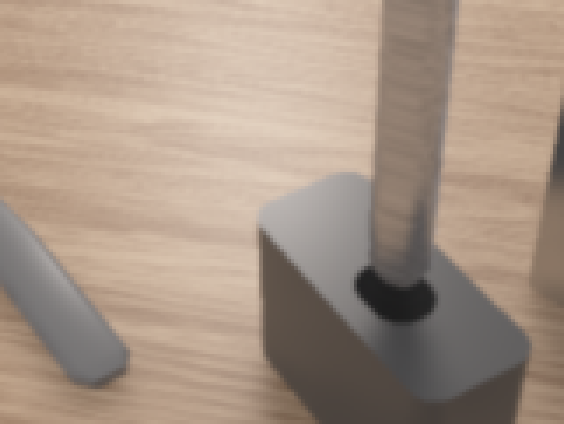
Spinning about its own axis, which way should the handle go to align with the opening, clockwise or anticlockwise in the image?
It should go clockwise.
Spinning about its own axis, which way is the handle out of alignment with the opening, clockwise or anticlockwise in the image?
It's out anticlockwise.
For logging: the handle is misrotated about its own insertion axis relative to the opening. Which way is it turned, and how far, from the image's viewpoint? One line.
counterclockwise 30 degrees
